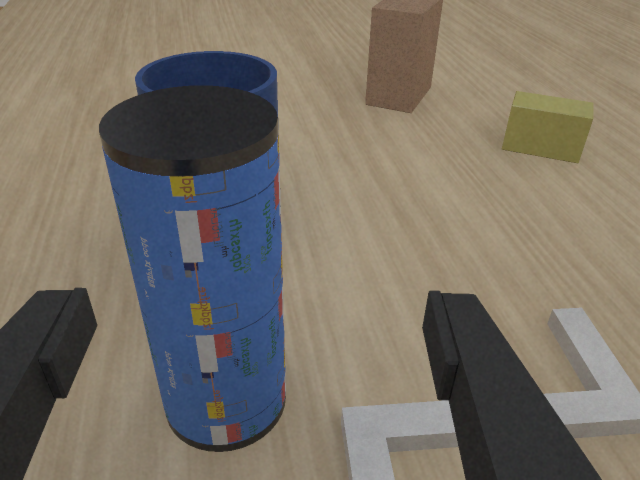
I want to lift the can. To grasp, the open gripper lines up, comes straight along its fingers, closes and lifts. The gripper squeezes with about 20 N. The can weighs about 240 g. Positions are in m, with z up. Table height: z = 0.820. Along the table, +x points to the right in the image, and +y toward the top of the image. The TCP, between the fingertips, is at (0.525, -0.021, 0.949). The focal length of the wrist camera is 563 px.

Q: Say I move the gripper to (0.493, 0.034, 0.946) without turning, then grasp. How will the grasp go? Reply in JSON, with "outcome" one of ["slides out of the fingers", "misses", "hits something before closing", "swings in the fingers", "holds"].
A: {"outcome": "slides out of the fingers"}

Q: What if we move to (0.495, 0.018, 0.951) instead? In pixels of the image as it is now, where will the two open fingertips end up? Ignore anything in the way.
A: (24, 192) and (287, 195)

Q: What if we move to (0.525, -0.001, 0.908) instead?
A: (150, 367) and (394, 368)
